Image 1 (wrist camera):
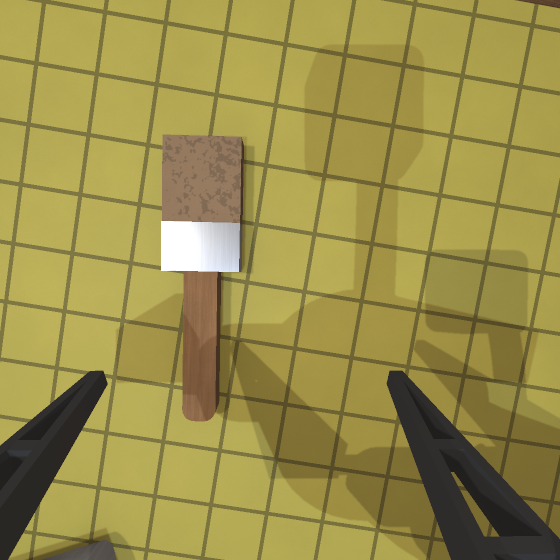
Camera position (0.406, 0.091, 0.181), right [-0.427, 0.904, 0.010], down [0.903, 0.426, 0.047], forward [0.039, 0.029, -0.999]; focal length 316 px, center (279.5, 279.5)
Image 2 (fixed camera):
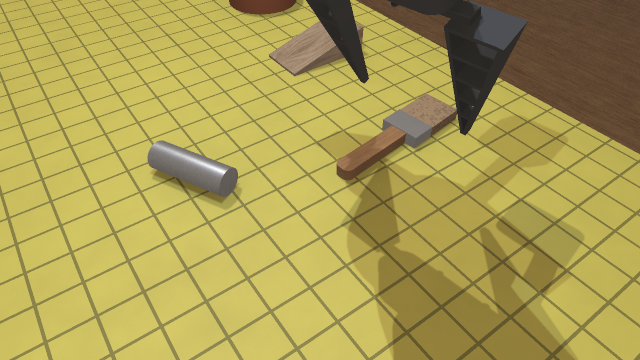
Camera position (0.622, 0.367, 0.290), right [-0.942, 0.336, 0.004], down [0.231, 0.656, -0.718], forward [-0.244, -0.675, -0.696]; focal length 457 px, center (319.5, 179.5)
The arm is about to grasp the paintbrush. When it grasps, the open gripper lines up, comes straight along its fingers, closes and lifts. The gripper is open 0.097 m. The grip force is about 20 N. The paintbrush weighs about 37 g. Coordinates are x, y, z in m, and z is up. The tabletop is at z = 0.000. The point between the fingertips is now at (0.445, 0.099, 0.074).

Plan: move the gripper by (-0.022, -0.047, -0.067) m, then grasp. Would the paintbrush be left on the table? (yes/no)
no
